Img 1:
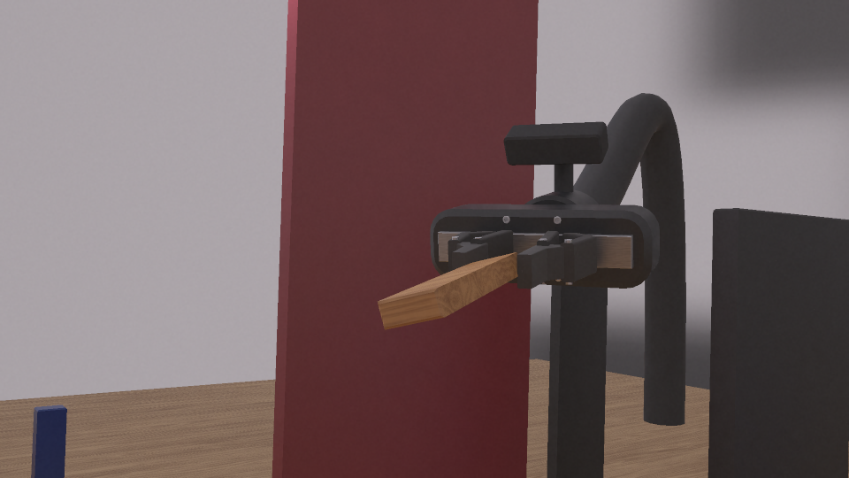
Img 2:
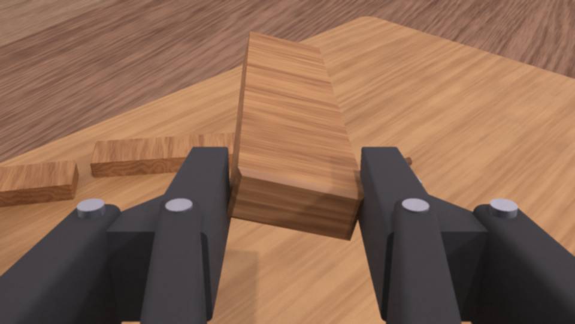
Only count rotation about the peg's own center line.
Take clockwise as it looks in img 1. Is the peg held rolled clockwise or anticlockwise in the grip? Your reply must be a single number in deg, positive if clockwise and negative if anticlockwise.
-14
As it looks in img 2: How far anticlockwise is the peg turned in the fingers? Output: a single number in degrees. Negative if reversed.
-14
